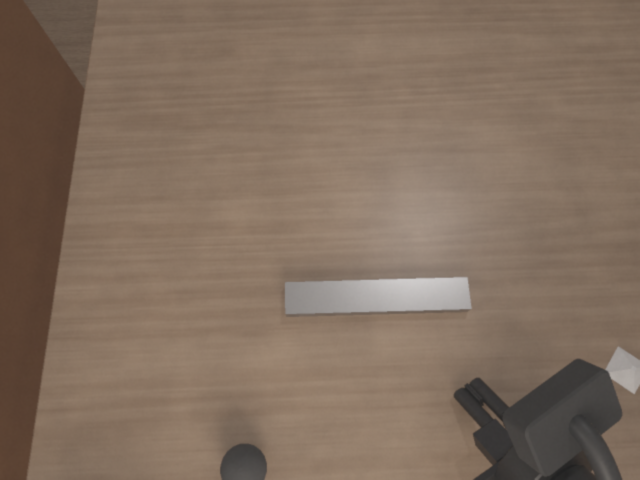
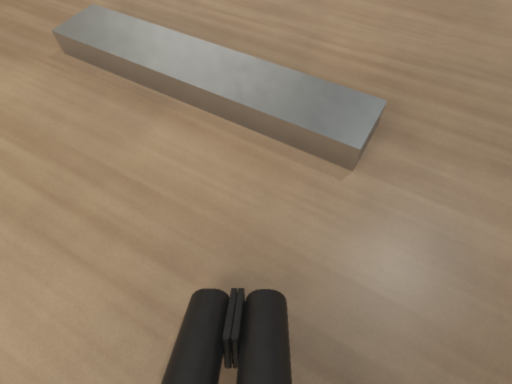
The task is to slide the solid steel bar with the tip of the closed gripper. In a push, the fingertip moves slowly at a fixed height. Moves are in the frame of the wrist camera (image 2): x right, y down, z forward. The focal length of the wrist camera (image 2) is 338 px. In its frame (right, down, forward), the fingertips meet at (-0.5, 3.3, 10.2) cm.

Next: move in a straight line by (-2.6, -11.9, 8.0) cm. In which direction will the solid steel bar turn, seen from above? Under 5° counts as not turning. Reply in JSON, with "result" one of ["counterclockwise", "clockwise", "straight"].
{"result": "counterclockwise"}

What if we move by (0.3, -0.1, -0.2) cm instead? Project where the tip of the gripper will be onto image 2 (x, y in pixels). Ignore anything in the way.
(249, 301)
